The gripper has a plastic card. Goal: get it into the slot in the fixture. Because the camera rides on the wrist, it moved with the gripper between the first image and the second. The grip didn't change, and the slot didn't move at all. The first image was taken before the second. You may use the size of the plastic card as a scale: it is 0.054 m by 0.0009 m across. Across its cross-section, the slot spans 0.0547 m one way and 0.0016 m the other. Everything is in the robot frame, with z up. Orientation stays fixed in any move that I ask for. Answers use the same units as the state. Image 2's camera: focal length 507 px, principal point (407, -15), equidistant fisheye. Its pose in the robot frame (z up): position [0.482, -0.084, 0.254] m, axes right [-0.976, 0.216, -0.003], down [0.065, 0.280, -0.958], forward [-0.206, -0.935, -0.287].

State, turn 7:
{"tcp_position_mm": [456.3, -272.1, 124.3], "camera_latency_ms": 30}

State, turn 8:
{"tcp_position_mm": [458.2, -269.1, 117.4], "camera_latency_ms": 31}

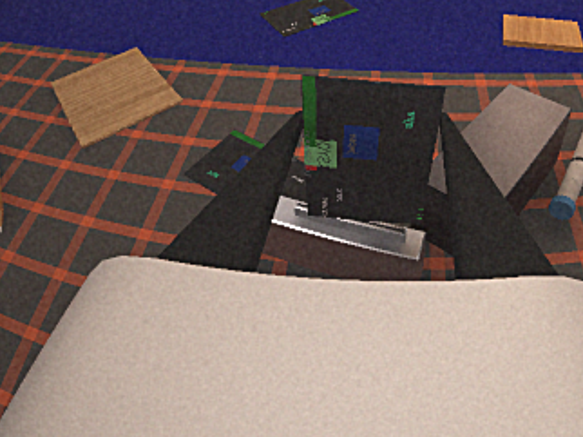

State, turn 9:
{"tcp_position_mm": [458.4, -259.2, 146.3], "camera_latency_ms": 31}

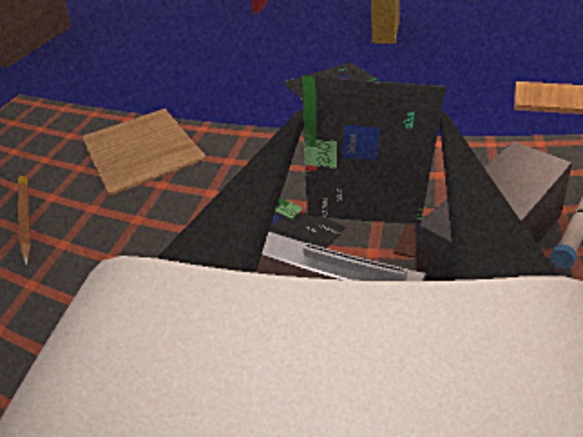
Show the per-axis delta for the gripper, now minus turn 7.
[2.1, 12.9, 22.0]

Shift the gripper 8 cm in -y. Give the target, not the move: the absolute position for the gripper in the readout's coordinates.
[458.4, -339.2, 146.3]
